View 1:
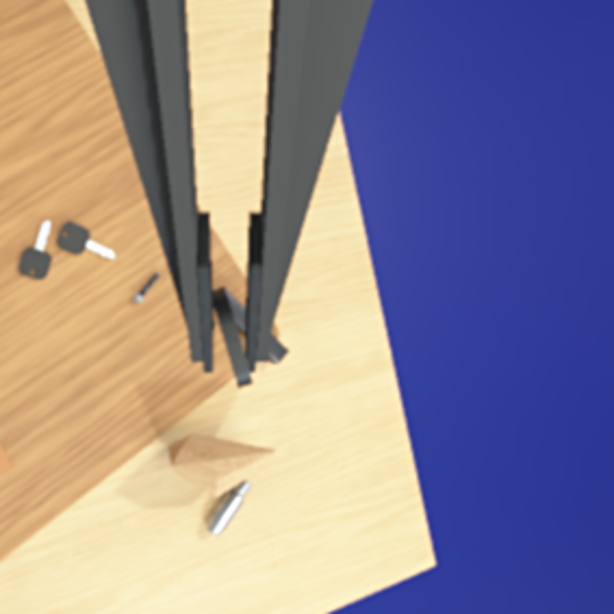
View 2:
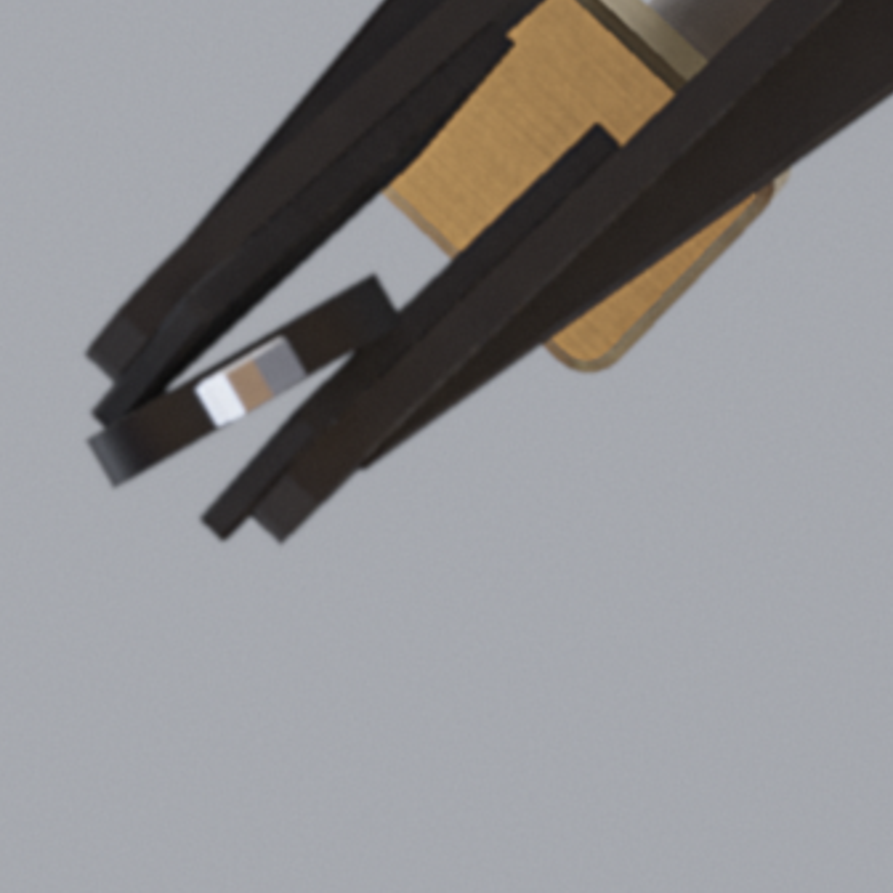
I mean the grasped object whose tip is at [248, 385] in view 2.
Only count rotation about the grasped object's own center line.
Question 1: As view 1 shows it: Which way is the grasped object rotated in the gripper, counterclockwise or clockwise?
counterclockwise

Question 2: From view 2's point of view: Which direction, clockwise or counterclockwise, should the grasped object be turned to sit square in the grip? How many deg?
counterclockwise, 15.8°

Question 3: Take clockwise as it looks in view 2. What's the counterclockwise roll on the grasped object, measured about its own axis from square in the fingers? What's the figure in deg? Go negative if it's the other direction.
-15.8

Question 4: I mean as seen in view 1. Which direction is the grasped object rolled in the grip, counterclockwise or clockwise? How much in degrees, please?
counterclockwise, 15.8°
